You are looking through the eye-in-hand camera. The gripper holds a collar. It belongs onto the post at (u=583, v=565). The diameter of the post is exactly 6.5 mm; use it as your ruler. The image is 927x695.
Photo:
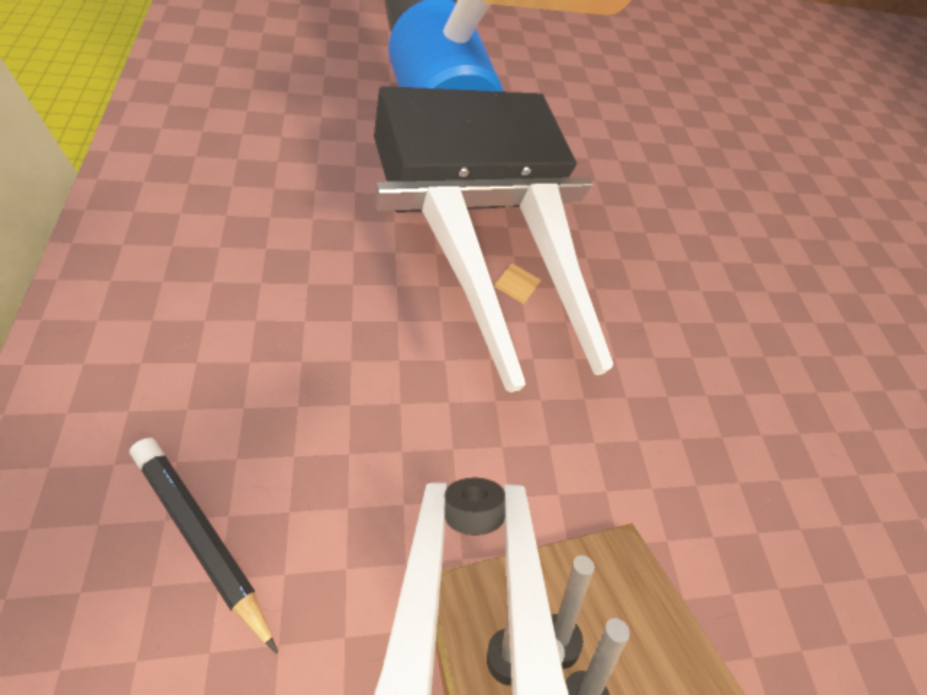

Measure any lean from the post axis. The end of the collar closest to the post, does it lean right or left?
It leans right.

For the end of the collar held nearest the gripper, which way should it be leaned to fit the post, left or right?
right

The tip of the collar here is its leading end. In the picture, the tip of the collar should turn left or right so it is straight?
left

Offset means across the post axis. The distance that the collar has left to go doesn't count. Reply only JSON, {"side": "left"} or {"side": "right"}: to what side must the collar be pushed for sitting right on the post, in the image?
{"side": "right"}

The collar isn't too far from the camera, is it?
No, it isn't.

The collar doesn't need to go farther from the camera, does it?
Yes, it does.

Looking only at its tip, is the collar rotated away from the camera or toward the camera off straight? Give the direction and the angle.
Toward the camera, 17°
